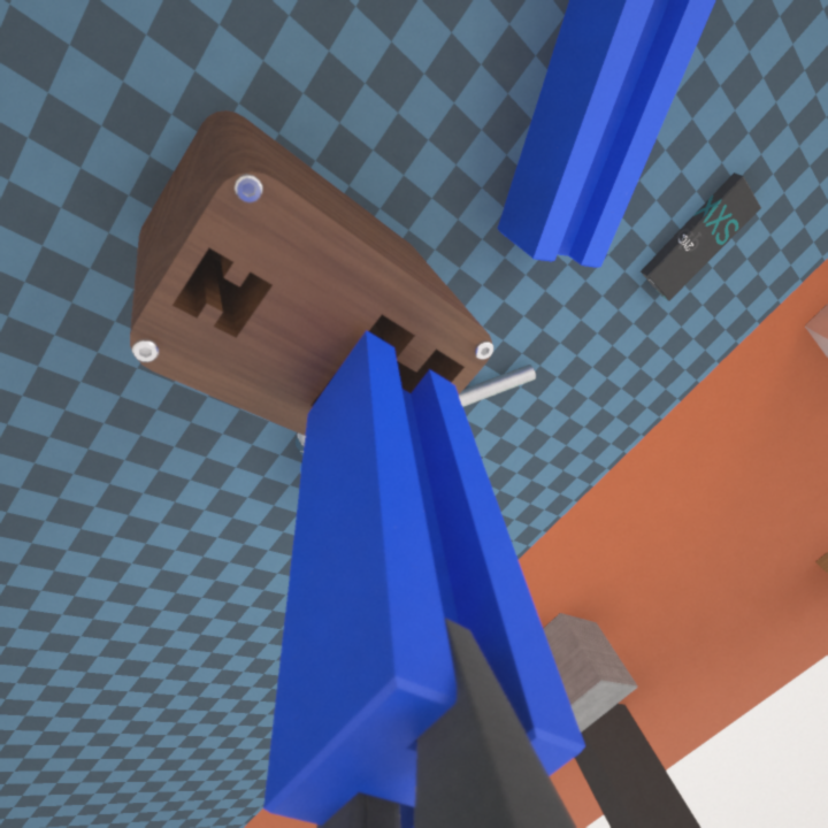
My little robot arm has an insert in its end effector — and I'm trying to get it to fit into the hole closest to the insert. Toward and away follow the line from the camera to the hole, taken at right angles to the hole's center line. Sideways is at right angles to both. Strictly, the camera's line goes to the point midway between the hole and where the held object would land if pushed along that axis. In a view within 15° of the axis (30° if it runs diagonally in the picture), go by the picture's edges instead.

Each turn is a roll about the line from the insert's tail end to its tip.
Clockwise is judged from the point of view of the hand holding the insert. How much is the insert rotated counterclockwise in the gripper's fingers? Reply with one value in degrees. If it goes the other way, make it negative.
0
